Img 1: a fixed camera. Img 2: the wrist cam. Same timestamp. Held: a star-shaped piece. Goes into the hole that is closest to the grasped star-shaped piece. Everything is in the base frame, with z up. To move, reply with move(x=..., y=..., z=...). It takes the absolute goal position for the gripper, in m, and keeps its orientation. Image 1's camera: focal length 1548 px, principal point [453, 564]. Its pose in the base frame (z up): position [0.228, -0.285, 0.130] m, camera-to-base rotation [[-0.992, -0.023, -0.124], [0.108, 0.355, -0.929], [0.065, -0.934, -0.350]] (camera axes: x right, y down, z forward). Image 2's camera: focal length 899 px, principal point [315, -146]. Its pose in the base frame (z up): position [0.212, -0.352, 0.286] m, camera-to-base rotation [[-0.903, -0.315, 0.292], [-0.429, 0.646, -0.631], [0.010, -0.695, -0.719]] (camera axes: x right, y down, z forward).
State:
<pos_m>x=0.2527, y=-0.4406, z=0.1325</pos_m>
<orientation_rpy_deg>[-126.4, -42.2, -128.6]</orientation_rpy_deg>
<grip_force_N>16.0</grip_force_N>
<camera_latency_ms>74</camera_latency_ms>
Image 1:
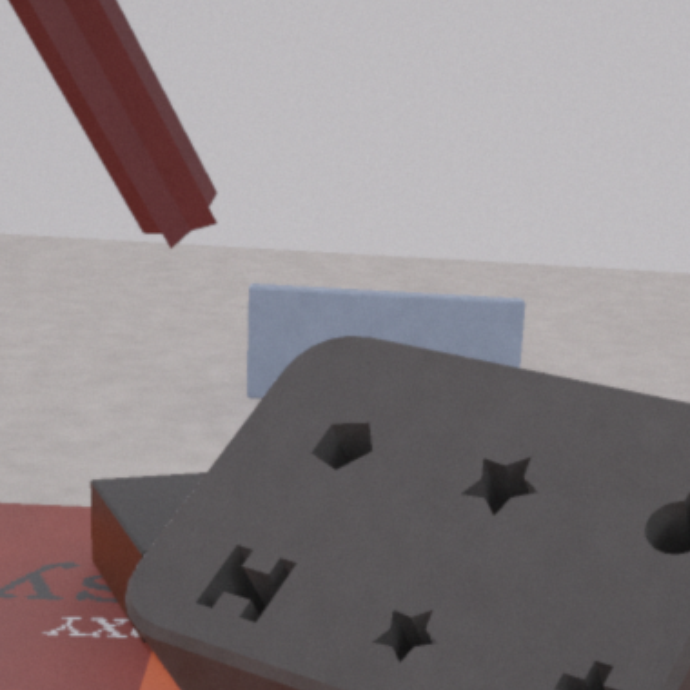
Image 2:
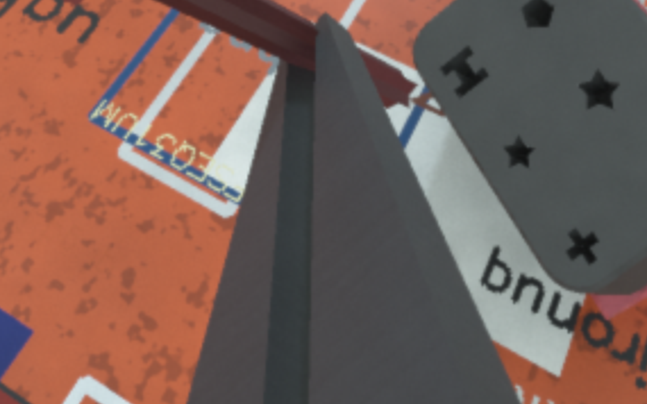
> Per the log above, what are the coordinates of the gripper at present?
x=0.2527, y=-0.4406, z=0.1325
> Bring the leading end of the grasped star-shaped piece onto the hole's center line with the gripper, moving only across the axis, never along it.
move(x=0.2497, y=-0.4377, z=0.1322)
